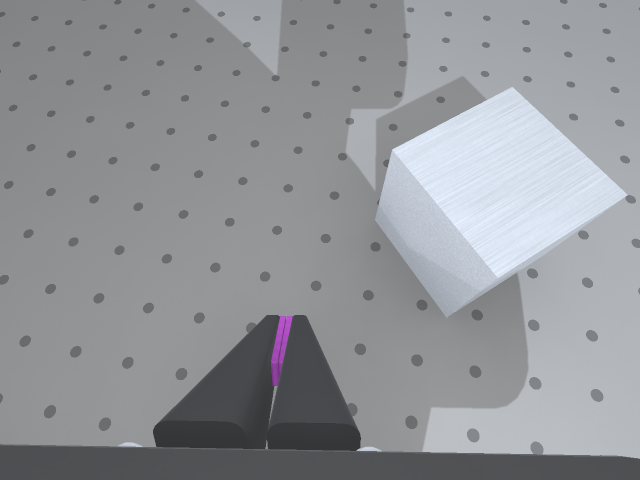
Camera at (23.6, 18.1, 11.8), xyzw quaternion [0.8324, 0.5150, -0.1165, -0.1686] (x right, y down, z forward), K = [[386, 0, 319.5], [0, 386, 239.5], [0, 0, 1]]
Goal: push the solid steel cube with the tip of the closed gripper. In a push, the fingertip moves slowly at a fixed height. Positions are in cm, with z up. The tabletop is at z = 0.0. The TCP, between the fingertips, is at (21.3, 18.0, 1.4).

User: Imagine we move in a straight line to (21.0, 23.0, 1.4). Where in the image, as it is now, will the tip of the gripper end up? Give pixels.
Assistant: (437, 241)

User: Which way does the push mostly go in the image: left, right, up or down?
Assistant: right

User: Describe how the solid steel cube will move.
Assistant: It slides along with almost no turn.

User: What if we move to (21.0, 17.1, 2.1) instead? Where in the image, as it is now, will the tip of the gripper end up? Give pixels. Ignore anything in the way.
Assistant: (245, 325)

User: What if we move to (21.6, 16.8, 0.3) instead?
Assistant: (252, 361)
